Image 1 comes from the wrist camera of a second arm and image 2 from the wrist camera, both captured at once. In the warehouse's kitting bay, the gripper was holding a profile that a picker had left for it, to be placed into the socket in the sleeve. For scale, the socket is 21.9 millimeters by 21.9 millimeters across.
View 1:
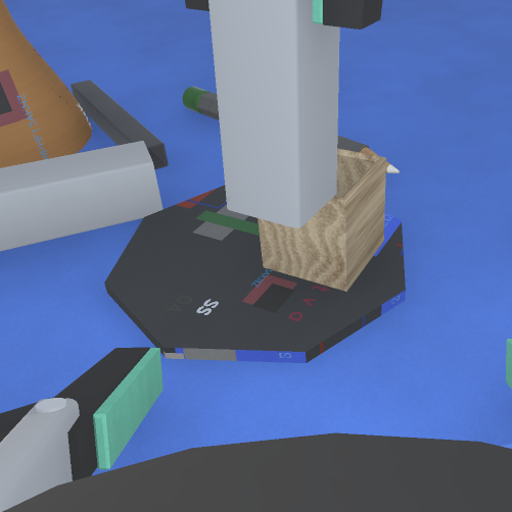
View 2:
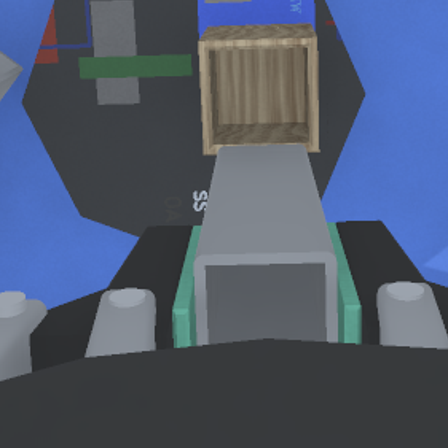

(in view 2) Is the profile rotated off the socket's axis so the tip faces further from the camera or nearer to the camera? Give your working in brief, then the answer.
Tip at (263,187)
50 mm back along its center line: (265,273)
If it were straight, that would be at (260,287)
The difference has a component of 14.0 px nearer to the camera
At about 5.66 px/mm, that's 14.0 / 5.66 = 2.5 mm
Its tail end leans asin(2.5 / 50) = 3° that way, so its tip points further from the camera
Answer: further
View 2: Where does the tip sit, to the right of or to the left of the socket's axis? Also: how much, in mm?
right, 1.7 mm
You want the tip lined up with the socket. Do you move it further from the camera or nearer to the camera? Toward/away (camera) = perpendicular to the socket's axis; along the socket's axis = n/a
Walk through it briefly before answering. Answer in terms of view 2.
View 2: tip at (263,187), socket at (259,97)
View 1: tip at (283,200), socket at (321,168)
Let g be the gap along the axis, d the offset away from view 2's camera, and s the offset to the right in view 2
s ≈ 1.7 mm
In view 2 it looks 20.5 mm out along the axis: 0.21 g + 0.98 d - 0.02 s = 20.5
In view 1 it looks -7.3 mm out along the axis: 0.89 g - 0.39 d - 0.24 s = -7.3
Solving: g = 1.3 mm, d = 20.7 mm
Answer: nearer
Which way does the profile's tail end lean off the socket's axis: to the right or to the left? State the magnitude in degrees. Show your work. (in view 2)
Tip at (263,187)
50 mm back along its center line: (265,273)
If it were straight, that would be at (260,287)
The difference has a component of 4.7 px to the right
At about 6.12 px/mm, that's 4.7 / 6.12 = 0.8 mm
Its tail end leans asin(0.8 / 50) = 1° that way, so its tip points to the left
Answer: right, 1°
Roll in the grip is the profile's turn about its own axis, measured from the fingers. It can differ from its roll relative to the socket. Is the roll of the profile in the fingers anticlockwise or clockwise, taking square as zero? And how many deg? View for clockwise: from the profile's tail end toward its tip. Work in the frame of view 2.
0°
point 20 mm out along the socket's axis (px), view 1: (319,96)
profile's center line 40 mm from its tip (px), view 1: (277,29)
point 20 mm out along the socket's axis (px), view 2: (258,119)
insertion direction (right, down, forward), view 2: [0.03, -0.20, 0.98]
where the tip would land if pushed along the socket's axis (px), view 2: (263,185)
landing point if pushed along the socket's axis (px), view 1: (283,205)
